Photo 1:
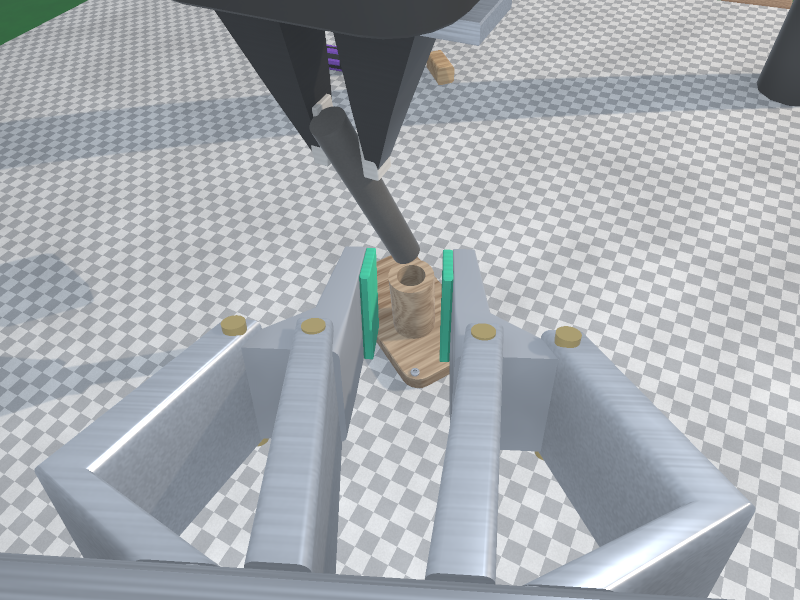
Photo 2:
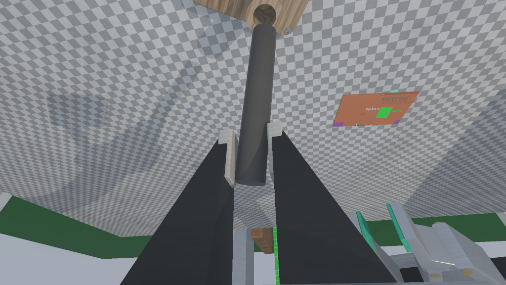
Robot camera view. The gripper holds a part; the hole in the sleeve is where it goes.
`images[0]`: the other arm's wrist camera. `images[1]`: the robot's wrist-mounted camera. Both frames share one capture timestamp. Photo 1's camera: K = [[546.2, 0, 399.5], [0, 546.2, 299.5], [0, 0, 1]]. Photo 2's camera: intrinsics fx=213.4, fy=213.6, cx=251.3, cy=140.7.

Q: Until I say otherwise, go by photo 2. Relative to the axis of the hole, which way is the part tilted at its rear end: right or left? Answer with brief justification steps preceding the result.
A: Tip at (264, 33)
50 mm back along its center line: (257, 108)
If it were straight, that would be at (268, 86)
The difference has a component of 13.7 px left
At about 2.09 px/mm, that's 13.7 / 2.09 = 6.6 mm
Its rear end leans asin(6.6 / 50) = 8° that way, so its tip points right
Answer: left
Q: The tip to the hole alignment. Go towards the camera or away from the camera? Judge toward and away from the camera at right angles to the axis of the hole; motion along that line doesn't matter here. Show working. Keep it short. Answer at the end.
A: Photo 2: tip at (264, 33), hole at (264, 16)
Photo 1: tip at (406, 251), hole at (411, 275)
Let g be the gap along the axis, d the offset away from photo 2's camera, and s the offset to the right in photo 2
s ≈ -0.8 mm
In photo 2 it looks 8.5 mm out along the axis: 0.37 g + 0.93 d + 0.01 s = 8.5
In photo 1 it looks 11.9 mm out along the axis: 0.68 g - 0.6 d - 0.43 s = 11.9
Solving: g = 18.6 mm, d = 1.8 mm
Answer: towards
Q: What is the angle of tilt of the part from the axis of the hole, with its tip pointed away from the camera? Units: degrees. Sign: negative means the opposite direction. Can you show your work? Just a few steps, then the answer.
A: If it were straight, the part would be seen about 25° from end-on
It's seen about 43° from end-on
Its rear end leans 43 - 25 = 18° away from the camera, so its tip points towards the camera
Answer: -18
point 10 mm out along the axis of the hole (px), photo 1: (410, 262)
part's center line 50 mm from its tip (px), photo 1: (367, 187)
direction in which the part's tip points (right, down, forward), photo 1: [0.33, 0.46, 0.82]
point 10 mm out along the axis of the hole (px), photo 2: (265, 23)
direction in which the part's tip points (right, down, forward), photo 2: [0.10, -0.93, 0.35]
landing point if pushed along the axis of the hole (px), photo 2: (263, 20)
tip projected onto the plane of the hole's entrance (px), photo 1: (408, 277)
